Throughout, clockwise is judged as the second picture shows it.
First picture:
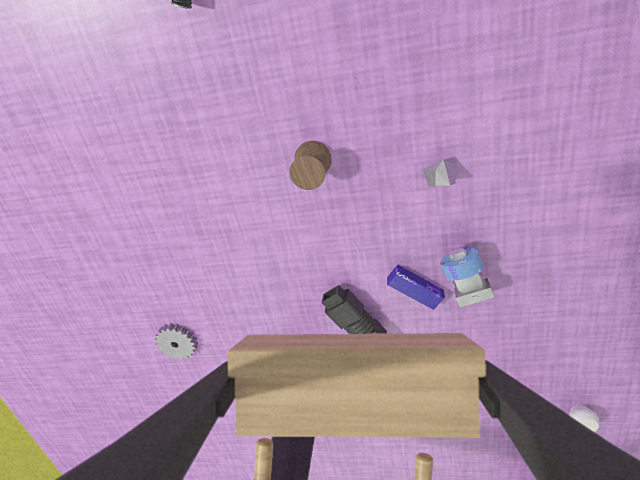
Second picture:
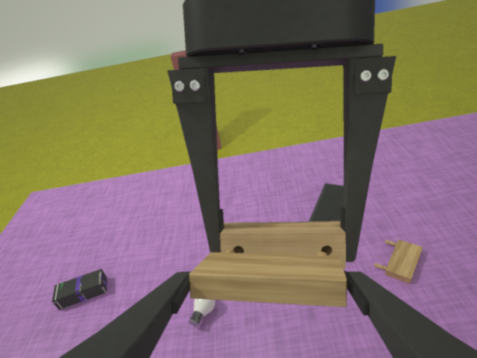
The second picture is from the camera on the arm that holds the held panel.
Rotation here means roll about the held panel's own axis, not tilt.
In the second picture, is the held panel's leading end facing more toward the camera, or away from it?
Away
